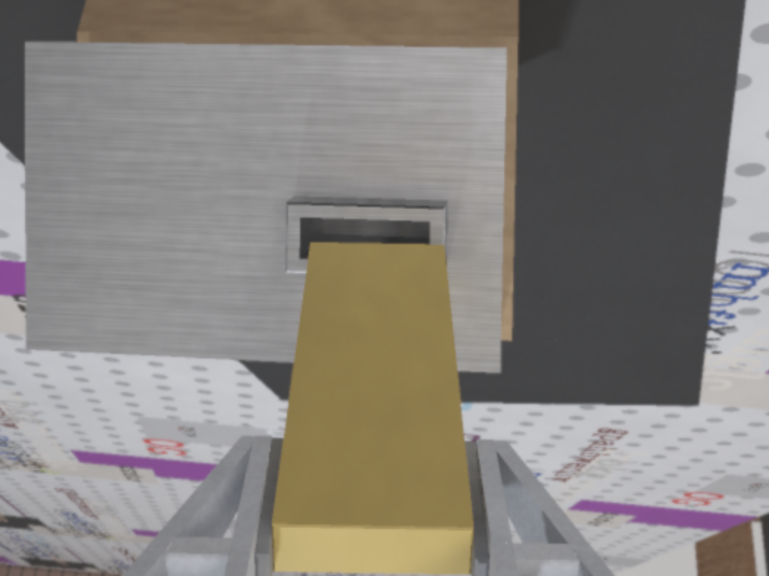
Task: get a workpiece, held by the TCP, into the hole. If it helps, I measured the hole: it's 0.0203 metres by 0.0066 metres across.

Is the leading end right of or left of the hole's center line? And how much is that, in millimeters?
Right, 2.6 mm
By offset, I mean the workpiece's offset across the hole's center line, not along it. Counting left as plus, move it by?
2.6 mm
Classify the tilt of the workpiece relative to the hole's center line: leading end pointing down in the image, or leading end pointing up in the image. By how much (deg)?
Up, 19 deg
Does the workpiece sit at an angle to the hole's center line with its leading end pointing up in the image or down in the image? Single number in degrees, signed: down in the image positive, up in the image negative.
-19
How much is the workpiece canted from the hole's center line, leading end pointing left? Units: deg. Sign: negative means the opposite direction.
6
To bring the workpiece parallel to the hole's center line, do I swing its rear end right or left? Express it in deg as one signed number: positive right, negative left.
-6
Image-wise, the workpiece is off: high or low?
Low
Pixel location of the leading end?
[377, 260]
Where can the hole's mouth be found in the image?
[364, 240]
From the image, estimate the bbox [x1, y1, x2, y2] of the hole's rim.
[299, 217, 430, 263]
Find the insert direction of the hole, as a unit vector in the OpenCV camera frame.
[0.11, -0.05, 0.99]
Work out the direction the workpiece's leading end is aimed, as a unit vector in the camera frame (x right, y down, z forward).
[0.01, -0.37, 0.93]
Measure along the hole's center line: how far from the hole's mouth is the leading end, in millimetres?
Hard to tell from nearly end-on: probably 0 to 13 mm. A side view would settle it.
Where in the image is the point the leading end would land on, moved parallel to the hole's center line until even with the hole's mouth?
[380, 254]
